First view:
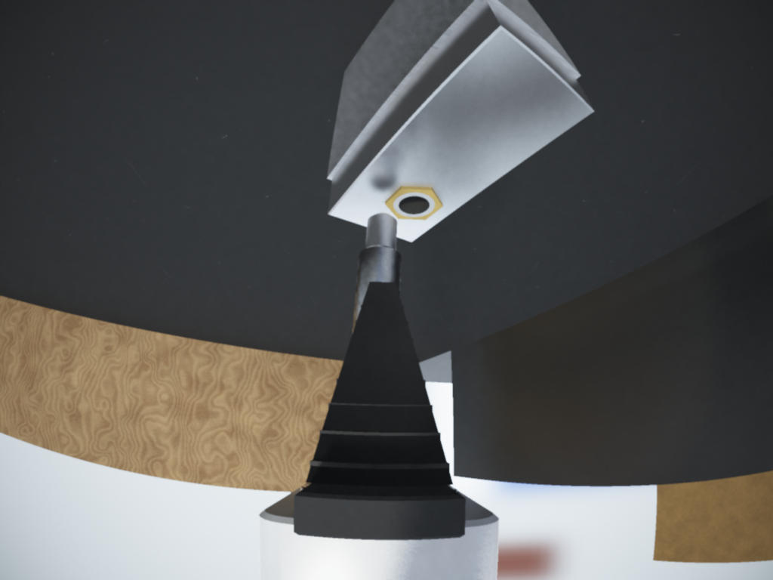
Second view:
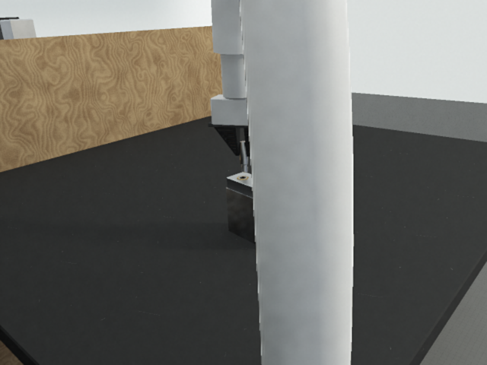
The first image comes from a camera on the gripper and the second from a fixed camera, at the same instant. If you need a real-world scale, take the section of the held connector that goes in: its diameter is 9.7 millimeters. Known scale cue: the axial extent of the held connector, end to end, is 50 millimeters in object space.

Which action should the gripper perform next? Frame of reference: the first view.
Swing the held connector's rear end 2 degrees right, pivoting on its tip. Move the held connector 10.4 mm right and 0.8 mm away from the camera. Then slide it straight in.
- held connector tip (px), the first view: [382, 218]
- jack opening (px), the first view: [414, 205]
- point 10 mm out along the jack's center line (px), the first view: [414, 230]
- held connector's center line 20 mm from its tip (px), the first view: [378, 274]
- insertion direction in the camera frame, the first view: [0.01, -0.92, 0.39]
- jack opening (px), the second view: [242, 177]
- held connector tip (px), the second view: [244, 171]
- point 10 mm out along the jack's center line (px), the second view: [242, 171]
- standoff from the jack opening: 5.9 mm
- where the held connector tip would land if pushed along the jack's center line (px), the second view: [244, 175]
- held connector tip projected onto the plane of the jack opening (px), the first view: [383, 204]

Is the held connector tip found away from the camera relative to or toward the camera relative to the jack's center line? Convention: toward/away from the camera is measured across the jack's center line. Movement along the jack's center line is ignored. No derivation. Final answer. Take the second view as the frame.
away

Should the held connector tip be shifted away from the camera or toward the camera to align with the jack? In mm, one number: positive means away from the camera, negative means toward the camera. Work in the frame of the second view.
-9.8
